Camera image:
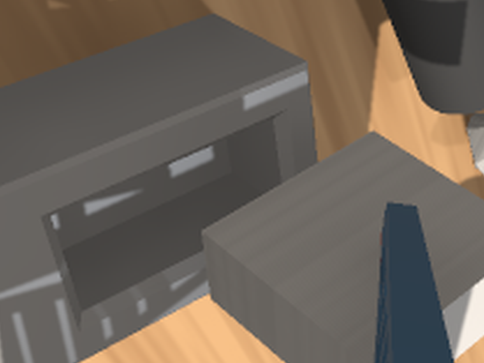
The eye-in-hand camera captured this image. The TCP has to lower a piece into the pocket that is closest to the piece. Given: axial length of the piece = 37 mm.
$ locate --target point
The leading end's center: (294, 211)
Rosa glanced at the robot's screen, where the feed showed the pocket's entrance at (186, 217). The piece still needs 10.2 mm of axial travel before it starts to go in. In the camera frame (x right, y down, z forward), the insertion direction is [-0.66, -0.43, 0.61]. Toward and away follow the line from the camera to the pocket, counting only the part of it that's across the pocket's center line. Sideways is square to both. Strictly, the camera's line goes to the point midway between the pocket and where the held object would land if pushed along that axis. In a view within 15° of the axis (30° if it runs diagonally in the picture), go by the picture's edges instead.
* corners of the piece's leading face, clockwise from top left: (201, 230), (373, 130), (370, 196), (210, 298)
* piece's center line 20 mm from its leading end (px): (376, 272)
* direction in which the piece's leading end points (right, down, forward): [-0.72, -0.50, 0.48]
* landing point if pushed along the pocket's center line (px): (260, 188)
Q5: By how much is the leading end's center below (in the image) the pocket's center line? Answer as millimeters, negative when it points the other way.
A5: -11.7
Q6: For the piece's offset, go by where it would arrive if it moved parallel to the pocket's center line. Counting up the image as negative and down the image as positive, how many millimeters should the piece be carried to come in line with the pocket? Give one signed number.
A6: +11.7 mm
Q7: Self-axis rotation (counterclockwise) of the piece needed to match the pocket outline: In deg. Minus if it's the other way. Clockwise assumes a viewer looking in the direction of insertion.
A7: -1
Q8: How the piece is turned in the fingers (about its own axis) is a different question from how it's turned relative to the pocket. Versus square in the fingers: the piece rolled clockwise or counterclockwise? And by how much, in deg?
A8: 8° counterclockwise
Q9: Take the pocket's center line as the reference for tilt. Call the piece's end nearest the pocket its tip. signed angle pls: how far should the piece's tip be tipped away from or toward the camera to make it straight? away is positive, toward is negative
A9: +9°
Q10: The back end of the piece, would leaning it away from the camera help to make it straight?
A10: No
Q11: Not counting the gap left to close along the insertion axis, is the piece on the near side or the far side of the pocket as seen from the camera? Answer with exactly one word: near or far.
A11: far
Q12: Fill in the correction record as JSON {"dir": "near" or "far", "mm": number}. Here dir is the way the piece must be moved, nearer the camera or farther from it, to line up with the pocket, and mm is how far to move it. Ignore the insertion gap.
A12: {"dir": "near", "mm": 9.5}
